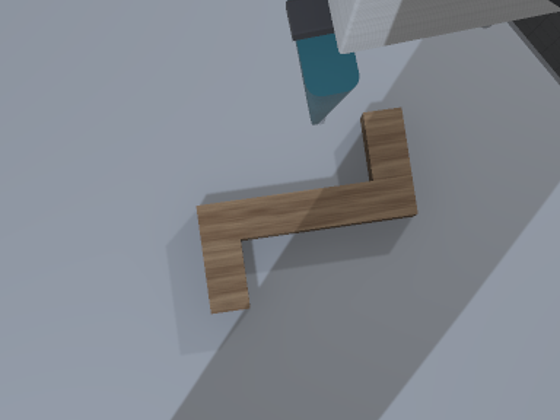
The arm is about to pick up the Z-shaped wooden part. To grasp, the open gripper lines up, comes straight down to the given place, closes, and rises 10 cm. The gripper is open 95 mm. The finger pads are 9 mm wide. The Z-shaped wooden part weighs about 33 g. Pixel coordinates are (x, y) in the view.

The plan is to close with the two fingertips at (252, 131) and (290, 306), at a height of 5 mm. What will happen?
It's held firmly, and lifts cleanly.
